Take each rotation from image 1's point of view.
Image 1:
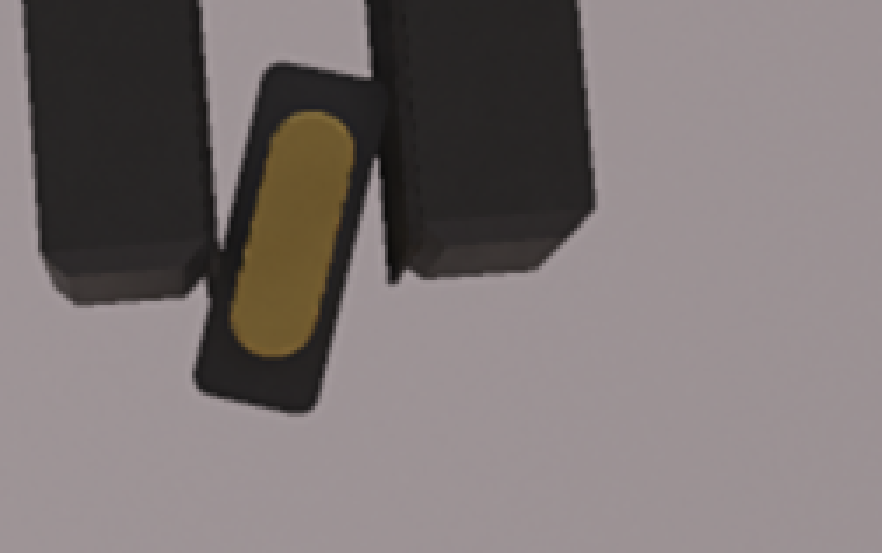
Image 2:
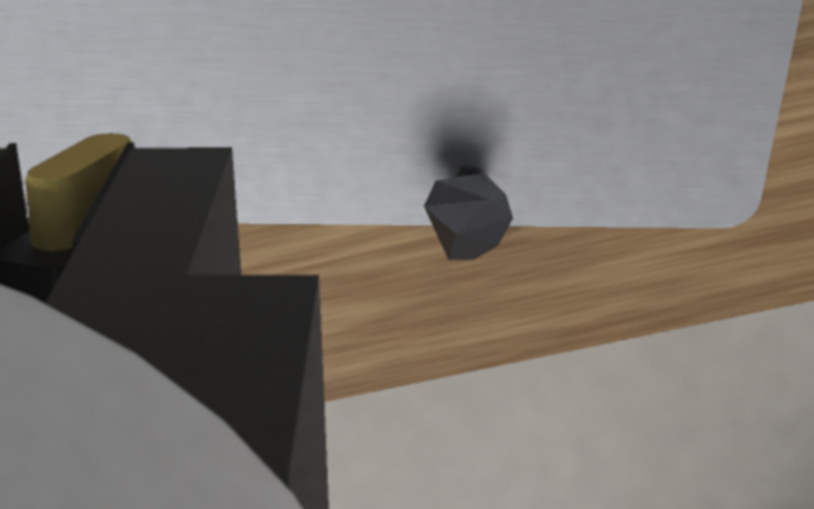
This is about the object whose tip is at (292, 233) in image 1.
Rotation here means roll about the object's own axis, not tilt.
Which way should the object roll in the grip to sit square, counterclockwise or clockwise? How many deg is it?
Counterclockwise, 17 degrees
